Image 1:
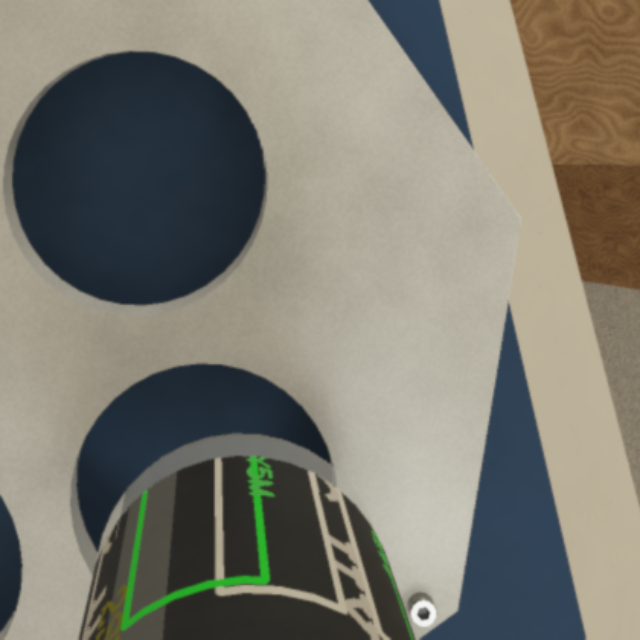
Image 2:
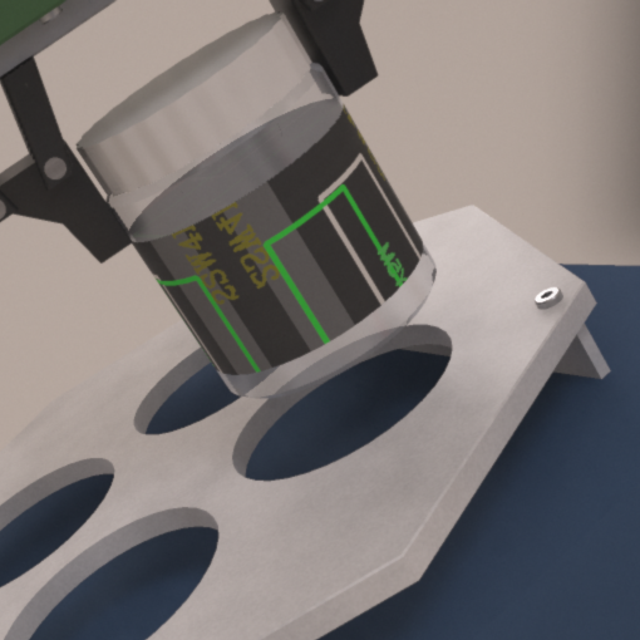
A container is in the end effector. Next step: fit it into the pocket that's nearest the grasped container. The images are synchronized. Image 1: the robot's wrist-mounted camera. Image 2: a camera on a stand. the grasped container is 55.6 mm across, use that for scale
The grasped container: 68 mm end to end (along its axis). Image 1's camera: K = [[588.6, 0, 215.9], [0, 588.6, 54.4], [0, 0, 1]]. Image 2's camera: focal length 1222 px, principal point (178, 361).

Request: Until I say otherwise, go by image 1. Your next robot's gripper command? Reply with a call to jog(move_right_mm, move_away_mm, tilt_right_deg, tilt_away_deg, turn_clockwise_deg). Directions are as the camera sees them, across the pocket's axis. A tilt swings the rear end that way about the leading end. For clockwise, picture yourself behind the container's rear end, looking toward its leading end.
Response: jog(-7.3, -2.1, 0, -1, 0)
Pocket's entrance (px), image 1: (204, 498)
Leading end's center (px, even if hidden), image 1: (240, 569)
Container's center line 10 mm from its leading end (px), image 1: (243, 618)
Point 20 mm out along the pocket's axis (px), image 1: (202, 576)
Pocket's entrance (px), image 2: (338, 399)
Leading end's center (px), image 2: (332, 329)
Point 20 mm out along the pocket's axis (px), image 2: (295, 332)
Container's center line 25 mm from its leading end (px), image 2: (277, 241)
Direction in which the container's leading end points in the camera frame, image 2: [0.53, 0.79, 0.31]
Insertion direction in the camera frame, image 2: [0.54, 0.79, 0.29]
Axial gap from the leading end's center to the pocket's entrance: 16.2 mm
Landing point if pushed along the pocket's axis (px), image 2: (366, 383)
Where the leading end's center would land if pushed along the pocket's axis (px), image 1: (236, 507)
